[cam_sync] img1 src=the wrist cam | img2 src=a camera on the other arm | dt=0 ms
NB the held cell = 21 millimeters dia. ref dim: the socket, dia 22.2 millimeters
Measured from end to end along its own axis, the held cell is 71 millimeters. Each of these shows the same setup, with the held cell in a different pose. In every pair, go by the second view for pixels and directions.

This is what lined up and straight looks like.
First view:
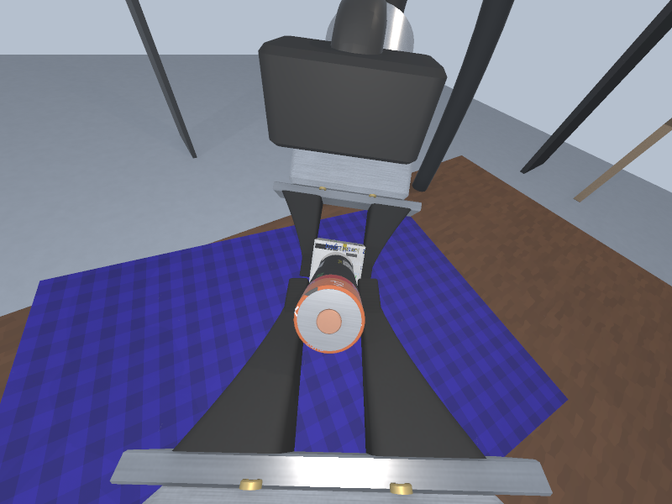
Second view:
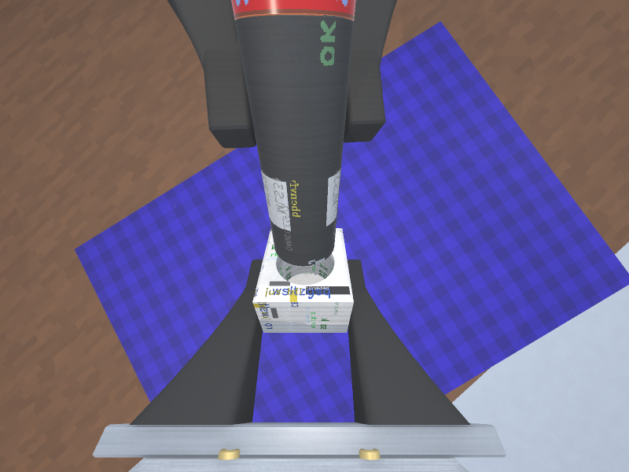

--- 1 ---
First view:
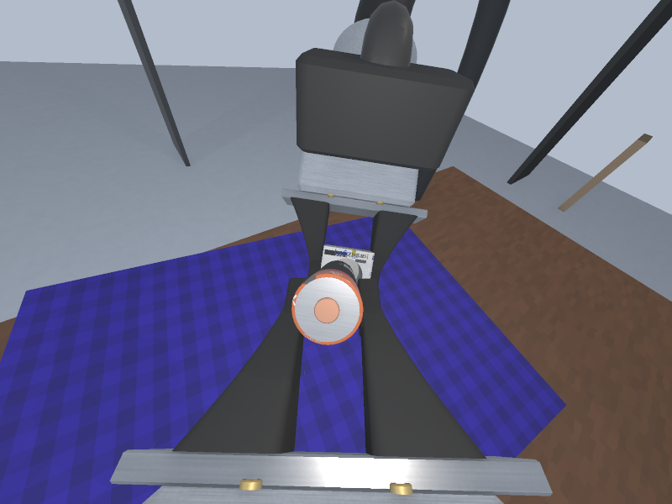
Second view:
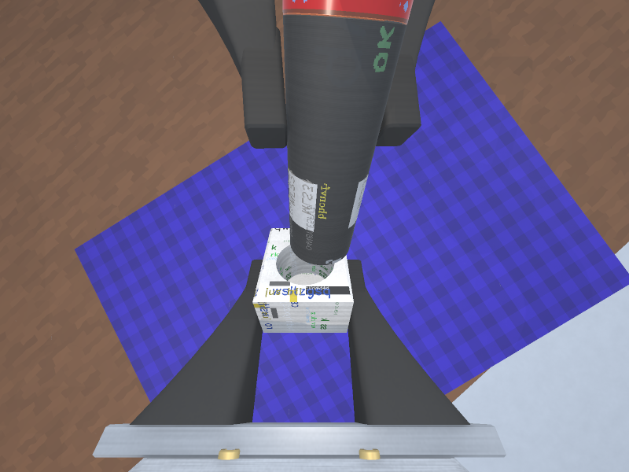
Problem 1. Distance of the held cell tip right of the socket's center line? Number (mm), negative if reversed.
5.4

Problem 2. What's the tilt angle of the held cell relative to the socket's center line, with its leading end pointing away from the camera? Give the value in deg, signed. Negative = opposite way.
3

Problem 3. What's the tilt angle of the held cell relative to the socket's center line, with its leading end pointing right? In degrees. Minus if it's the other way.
-3
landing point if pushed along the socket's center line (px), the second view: (319, 259)

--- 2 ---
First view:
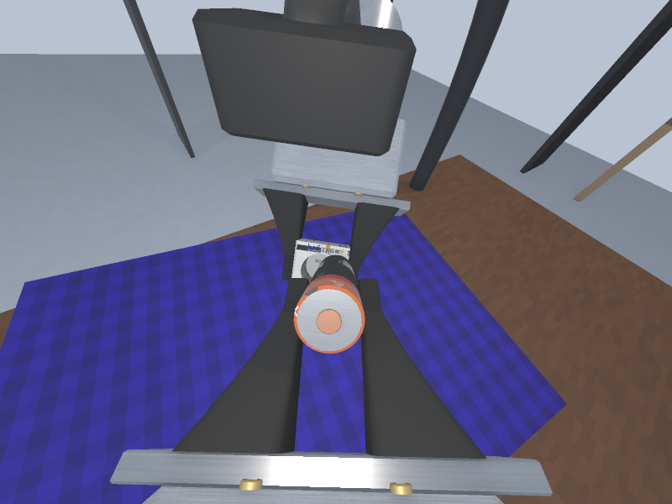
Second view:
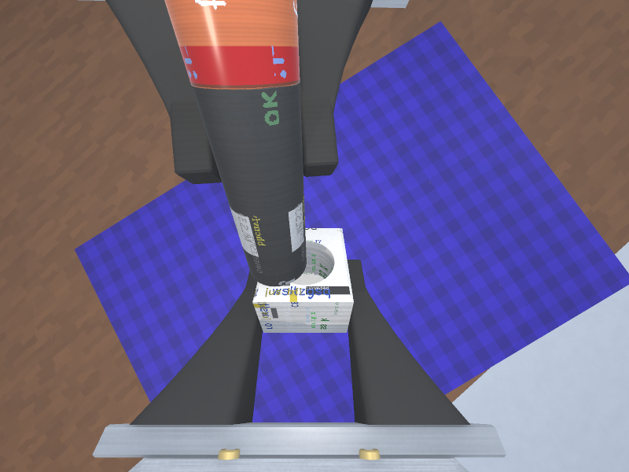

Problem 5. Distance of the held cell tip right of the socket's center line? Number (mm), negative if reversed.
-10.1

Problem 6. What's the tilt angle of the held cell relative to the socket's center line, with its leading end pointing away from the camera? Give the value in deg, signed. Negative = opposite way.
0

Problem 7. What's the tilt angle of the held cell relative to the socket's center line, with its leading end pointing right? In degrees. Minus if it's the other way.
0
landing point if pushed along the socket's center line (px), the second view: (278, 263)

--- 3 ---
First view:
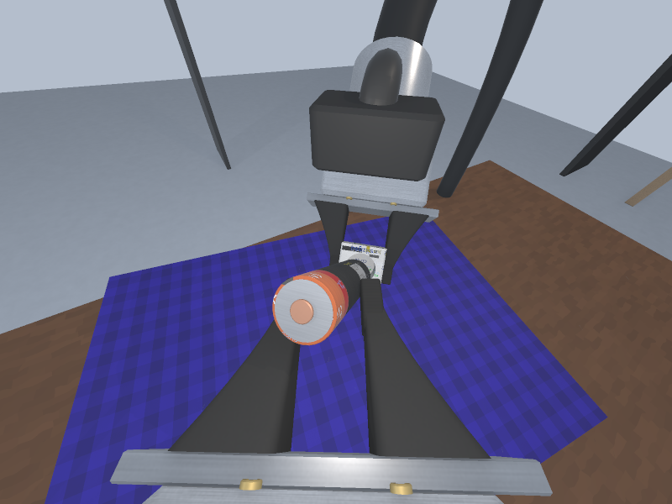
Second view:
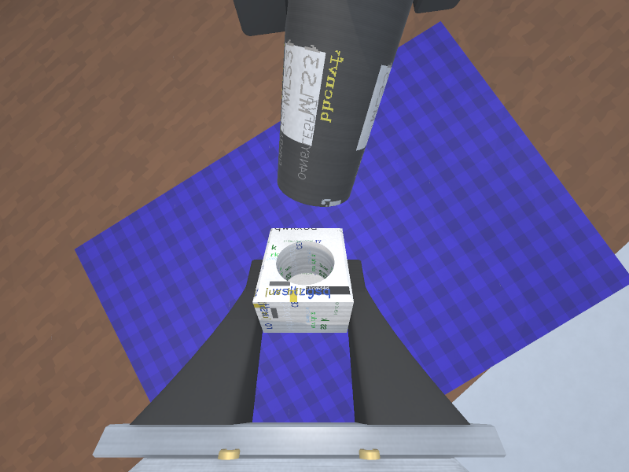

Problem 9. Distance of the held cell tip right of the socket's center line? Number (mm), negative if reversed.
3.4

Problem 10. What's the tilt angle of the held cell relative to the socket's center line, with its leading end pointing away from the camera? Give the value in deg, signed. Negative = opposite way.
1

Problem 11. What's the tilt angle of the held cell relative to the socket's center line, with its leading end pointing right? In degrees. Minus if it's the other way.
-9
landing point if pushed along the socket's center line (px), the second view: (314, 259)

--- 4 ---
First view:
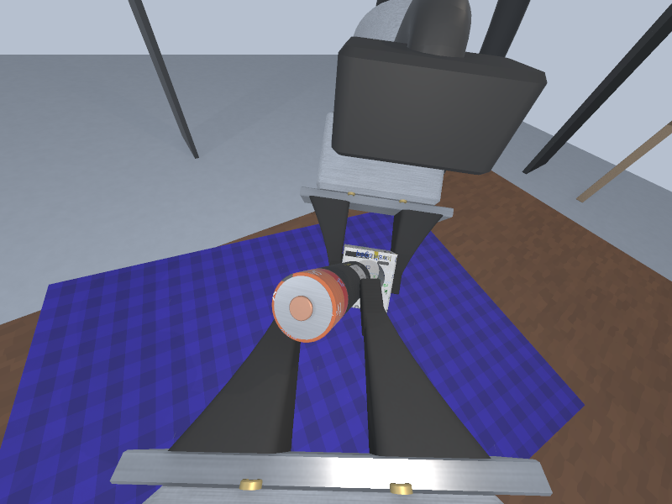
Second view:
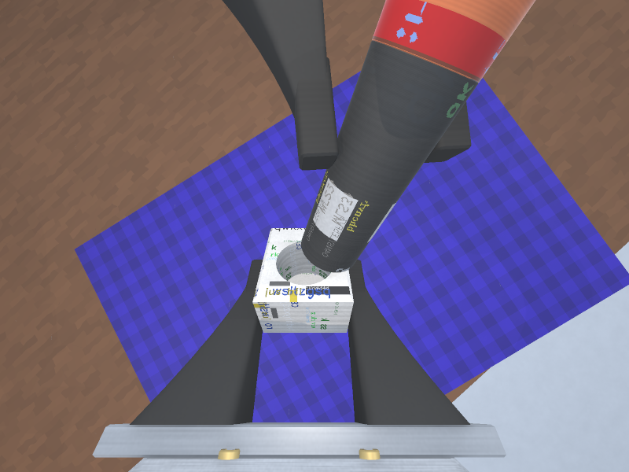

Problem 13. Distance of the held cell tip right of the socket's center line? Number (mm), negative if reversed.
8.7

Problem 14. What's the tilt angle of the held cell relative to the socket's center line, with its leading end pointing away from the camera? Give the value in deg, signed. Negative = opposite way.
3

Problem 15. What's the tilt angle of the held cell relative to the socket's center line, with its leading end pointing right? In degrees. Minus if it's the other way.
-16
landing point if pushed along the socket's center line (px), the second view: (328, 259)
